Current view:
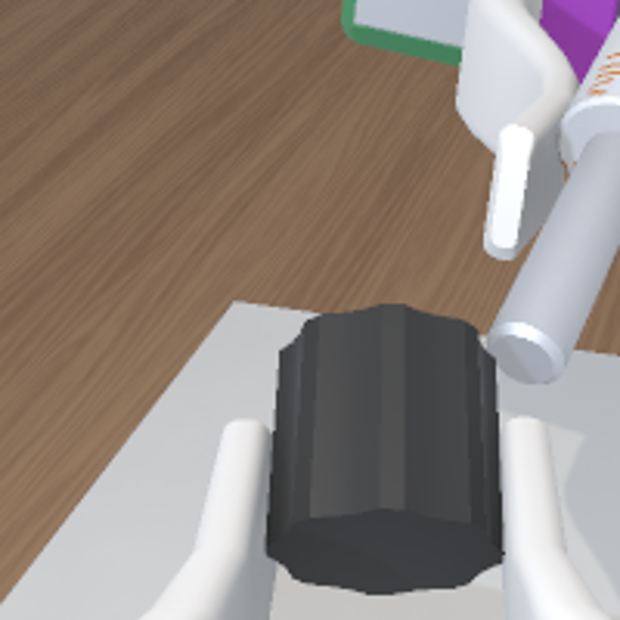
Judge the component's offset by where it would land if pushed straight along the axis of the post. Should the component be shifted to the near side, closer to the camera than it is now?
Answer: Yes
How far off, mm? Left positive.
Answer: 11 mm
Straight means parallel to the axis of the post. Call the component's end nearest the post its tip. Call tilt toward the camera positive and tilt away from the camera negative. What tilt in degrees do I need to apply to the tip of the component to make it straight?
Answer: -7°
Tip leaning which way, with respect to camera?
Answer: Toward the camera.
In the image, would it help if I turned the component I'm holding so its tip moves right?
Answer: Yes
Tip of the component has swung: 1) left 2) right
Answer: 1
